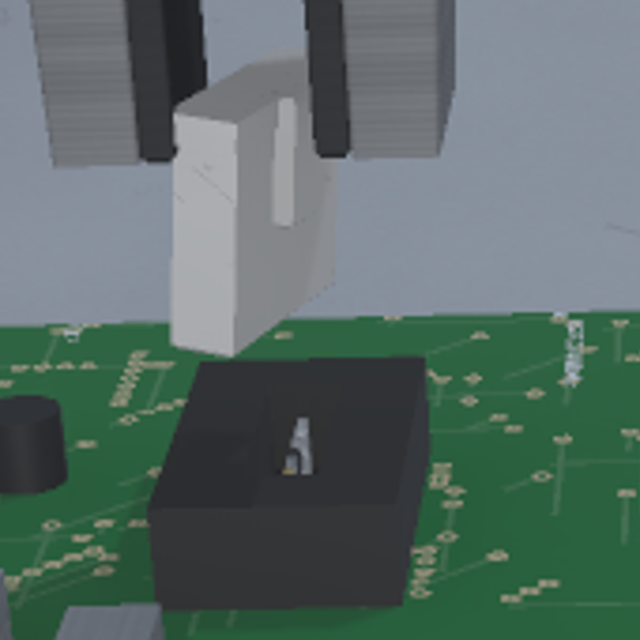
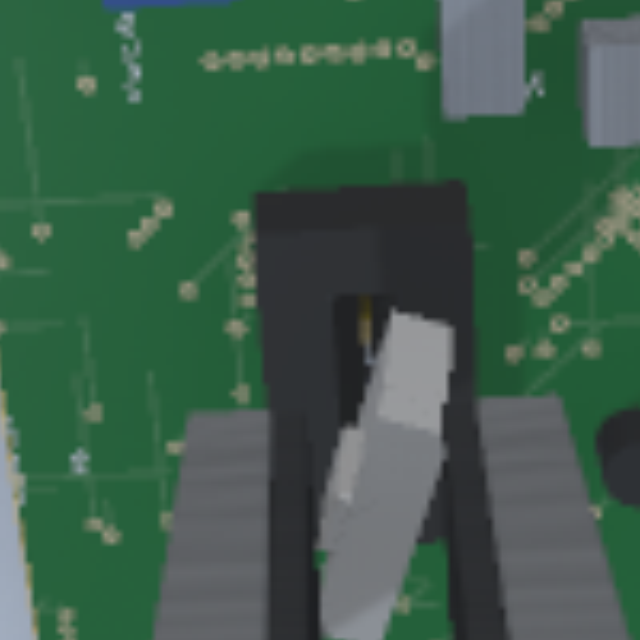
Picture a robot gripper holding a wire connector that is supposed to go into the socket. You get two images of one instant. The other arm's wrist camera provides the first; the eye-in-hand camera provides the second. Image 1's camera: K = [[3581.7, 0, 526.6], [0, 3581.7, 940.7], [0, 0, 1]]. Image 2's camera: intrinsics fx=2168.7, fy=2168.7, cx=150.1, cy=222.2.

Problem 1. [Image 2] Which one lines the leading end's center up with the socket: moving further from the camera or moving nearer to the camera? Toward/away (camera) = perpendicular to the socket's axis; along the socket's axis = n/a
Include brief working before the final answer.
Image 2: leading end at (392, 412), socket at (370, 392)
Image 1: leading end at (254, 316), socket at (292, 428)
Let g be the gap along the axis, d the offset away from image 2's camera, and s the offset to the right in image 2
s ≈ 1.5 mm
In image 2 it looks 1.5 mm out along the axis: 0.52 g + 0.85 d - 0.01 s = 1.5
In image 1 it looks 7.7 mm out along the axis: 0.94 g + 0.35 d + 0.04 s = 7.7
Solving: g = 9.7 mm, d = -4.1 mm
=> Further

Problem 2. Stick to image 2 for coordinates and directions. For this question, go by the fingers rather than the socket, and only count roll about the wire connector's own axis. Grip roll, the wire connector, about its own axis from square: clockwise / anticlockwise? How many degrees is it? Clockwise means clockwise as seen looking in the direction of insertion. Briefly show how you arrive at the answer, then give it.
Across its leading end, its midline runs from (362, 404) to (421, 419)
Square in the fingers, that would run from (361, 411) to (422, 412)
So it's rolled about 18° clockwise
=> Clockwise, 18 degrees

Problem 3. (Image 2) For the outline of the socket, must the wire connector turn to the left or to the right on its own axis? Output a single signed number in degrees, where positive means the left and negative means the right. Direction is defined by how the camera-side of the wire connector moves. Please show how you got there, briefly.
Across its leading end, its midline runs from (362, 404) to (421, 419)
Matched to the socket, that would run from (361, 411) to (422, 412)
So it's rolled about 18° to the right
=> 18

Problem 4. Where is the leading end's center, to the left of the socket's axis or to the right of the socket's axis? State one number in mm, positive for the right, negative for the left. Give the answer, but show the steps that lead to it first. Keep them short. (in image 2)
Leading end at (392, 412), socket at (370, 392)
Gap along the axis ≈ 9.7 mm
Pushed straight in, it lands at (387, 346)
Its miss has a component of 19.6 px to the right
Scale that way ≈ 12.76 px/mm
Offset = 19.6 / 12.76 = 1.5 mm
=> 1.5

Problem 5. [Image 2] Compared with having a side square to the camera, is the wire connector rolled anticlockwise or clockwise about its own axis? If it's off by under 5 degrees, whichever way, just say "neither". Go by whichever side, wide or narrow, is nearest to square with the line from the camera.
Clockwise
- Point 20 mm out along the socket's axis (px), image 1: (271, 149)
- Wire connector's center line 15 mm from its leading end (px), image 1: (259, 99)
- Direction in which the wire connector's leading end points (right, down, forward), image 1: [-0.06, 0.87, 0.48]
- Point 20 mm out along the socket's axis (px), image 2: (379, 539)
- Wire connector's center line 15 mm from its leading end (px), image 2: (379, 528)
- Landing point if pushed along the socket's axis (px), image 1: (265, 450)
